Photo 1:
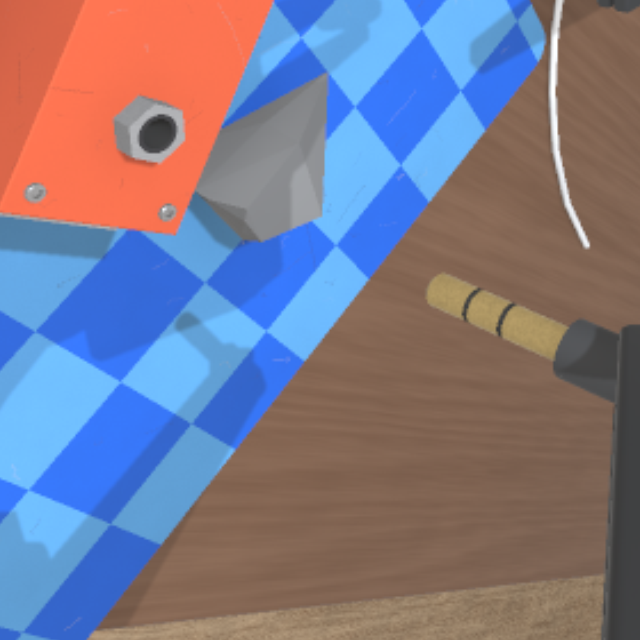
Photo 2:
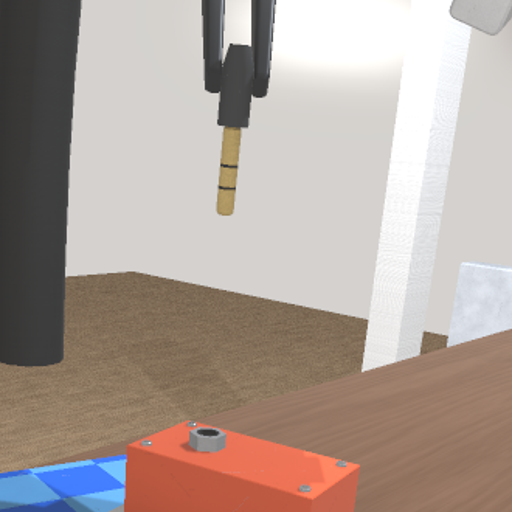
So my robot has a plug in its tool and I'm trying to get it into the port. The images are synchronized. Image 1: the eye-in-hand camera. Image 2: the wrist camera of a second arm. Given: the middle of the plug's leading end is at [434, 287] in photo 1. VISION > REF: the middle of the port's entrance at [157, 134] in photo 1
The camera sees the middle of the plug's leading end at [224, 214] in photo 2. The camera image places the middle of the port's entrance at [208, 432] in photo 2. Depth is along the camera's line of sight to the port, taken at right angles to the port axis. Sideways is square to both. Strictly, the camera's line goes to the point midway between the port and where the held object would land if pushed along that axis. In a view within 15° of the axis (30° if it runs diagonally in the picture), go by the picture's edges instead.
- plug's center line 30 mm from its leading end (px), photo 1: [571, 348]
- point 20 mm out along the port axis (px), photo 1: [215, 166]
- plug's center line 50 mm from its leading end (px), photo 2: [238, 63]
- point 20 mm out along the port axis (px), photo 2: [211, 383]
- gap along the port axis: 83.3 mm
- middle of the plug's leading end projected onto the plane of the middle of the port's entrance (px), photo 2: [208, 432]
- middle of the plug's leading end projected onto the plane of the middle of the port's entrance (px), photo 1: [158, 133]
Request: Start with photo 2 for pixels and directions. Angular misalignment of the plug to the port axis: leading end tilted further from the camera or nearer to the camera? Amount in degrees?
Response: further, 5.2 deg
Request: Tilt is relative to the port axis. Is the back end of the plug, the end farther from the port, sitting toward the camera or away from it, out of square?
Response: Toward the camera
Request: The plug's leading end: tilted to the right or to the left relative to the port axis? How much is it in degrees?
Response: left, 1.0 deg
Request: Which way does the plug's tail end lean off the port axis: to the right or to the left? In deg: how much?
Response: right, 1.0 deg
